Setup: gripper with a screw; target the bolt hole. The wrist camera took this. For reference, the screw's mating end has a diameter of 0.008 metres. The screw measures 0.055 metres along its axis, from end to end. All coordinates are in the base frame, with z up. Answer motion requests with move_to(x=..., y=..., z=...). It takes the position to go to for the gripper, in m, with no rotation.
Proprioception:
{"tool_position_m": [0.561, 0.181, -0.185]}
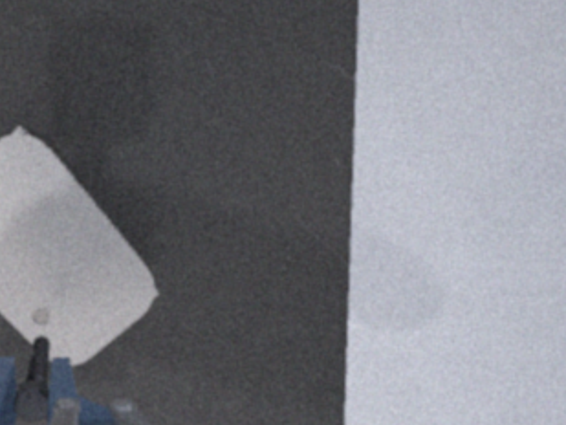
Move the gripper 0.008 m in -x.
move_to(x=0.553, y=0.181, z=-0.185)
